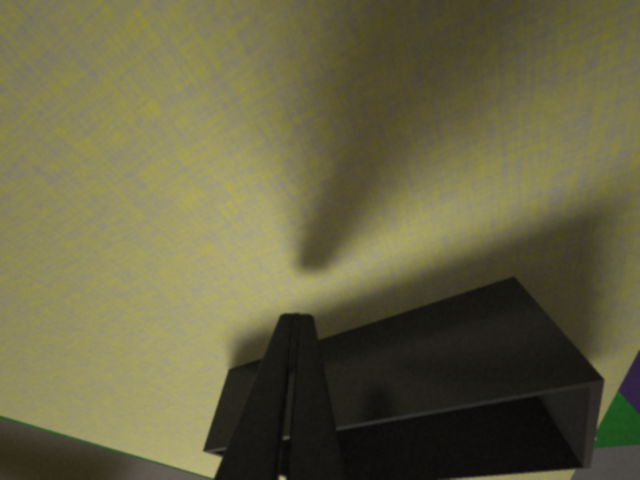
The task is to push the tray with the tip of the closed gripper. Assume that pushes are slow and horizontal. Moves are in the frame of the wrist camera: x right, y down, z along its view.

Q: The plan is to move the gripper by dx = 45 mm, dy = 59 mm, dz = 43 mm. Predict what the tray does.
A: It slides along with almost no turn.
